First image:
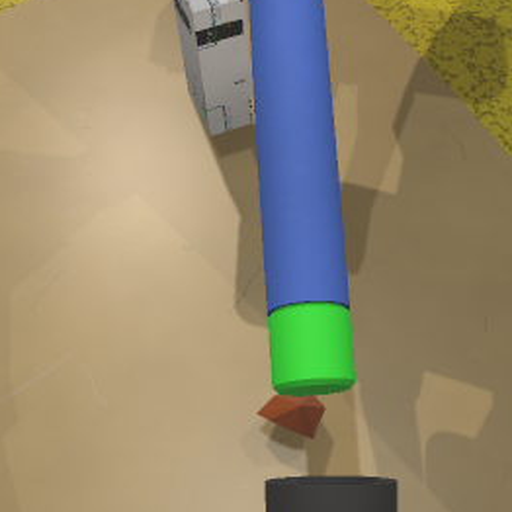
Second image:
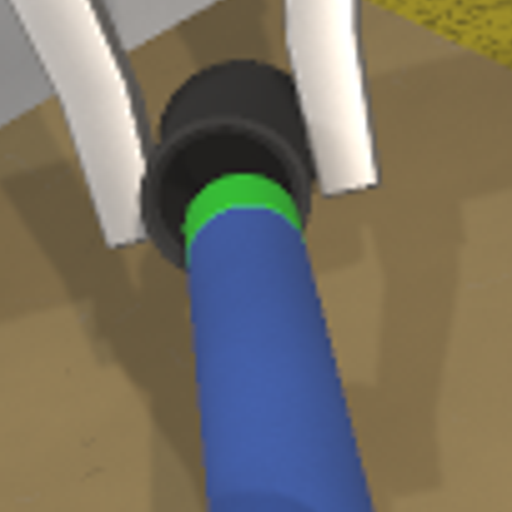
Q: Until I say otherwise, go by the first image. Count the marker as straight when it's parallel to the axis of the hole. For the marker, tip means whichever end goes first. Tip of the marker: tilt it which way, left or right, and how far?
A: 4° to the left
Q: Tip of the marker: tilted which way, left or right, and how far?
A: 4° to the right
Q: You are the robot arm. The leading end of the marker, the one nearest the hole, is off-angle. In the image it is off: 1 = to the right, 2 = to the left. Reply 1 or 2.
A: 1
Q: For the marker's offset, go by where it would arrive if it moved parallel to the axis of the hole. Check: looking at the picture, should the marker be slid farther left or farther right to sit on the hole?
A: Farther right
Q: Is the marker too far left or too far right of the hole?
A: left
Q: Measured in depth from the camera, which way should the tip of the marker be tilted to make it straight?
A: Away from the camera
